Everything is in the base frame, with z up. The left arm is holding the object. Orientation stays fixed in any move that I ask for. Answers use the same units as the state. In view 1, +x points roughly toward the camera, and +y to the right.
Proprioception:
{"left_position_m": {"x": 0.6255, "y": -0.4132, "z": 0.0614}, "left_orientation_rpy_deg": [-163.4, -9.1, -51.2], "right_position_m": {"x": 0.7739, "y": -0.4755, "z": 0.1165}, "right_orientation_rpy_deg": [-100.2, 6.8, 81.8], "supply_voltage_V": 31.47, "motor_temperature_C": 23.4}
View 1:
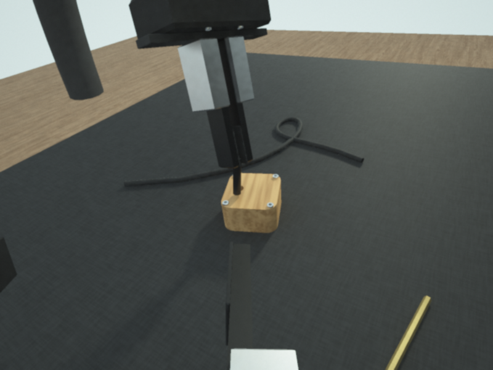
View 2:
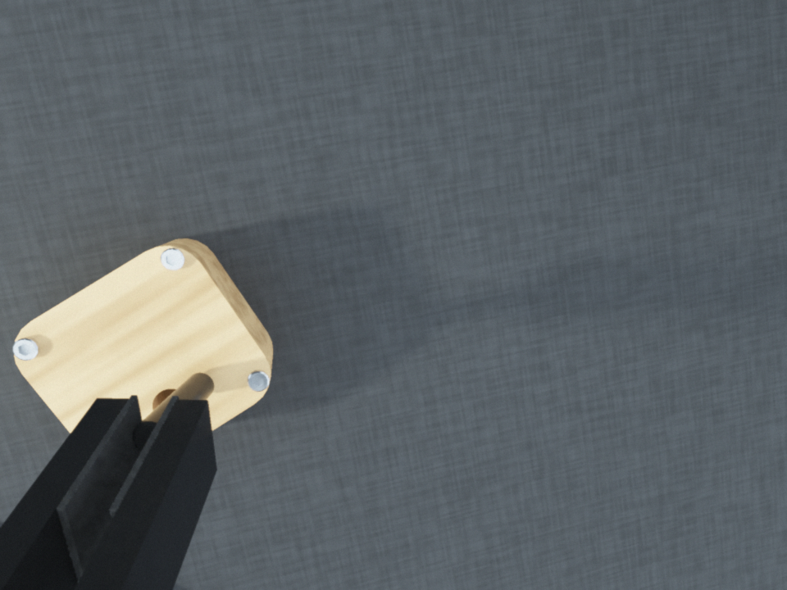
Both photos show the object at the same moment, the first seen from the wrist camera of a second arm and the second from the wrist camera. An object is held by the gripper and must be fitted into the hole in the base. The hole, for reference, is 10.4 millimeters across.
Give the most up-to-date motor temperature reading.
23.4 C
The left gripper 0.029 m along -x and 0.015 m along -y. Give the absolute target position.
{"x": 0.5965, "y": -0.4282, "z": 0.0614}
